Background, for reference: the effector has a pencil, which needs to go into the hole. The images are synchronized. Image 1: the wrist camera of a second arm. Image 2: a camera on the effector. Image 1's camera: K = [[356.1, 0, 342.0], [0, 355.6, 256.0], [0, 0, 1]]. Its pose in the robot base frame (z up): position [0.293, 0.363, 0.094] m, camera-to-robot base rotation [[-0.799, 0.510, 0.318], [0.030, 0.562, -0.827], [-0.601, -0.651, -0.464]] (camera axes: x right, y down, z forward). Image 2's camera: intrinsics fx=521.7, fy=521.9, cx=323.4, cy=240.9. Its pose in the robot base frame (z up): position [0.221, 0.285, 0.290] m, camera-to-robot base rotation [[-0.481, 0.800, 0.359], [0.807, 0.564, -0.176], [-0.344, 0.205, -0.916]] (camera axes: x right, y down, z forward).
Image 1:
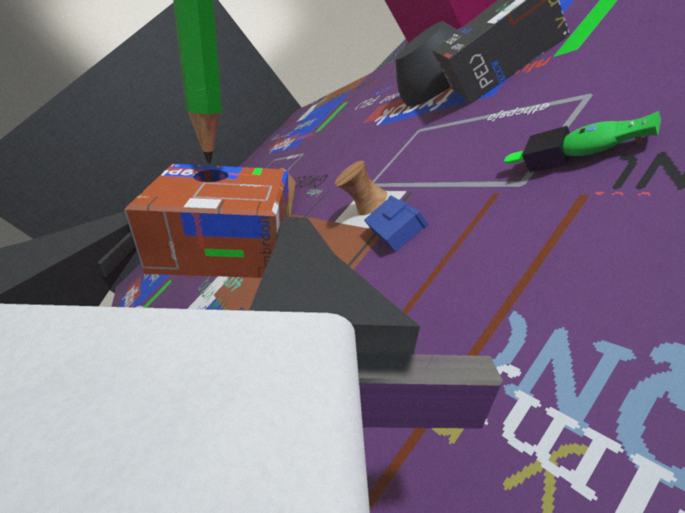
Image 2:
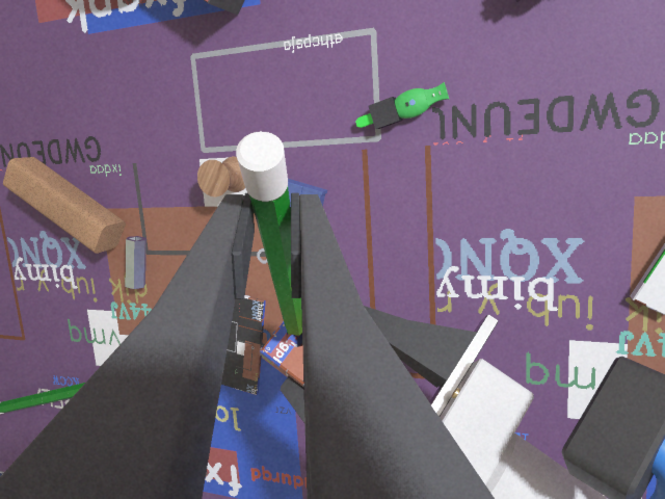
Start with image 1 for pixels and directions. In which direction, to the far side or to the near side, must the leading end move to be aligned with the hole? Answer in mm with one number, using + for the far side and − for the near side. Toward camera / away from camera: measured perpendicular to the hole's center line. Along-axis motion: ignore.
0.0

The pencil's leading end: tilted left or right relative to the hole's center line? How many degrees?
left, 3°

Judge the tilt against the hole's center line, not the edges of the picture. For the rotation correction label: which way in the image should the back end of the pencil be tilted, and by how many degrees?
Left, 3°

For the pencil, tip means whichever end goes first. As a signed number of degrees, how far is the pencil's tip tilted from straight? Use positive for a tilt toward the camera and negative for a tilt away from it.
+5°
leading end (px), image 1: x=209, y=163
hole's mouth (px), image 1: x=211, y=175
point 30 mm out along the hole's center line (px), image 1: x=194, y=65
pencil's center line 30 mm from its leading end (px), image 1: x=197, y=48
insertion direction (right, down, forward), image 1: [-0.06, 0.83, 0.56]
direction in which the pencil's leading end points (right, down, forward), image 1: [-0.08, 0.87, 0.48]
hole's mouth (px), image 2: x=297, y=335
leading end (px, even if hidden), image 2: x=297, y=334
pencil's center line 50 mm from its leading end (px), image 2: x=289, y=297
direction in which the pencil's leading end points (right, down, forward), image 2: [0.01, 0.43, 0.90]
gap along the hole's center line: 4.0 mm
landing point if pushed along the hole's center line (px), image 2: x=297, y=335
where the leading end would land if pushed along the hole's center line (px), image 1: x=211, y=175

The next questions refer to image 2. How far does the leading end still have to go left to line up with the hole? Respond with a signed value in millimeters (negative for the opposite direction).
0.0
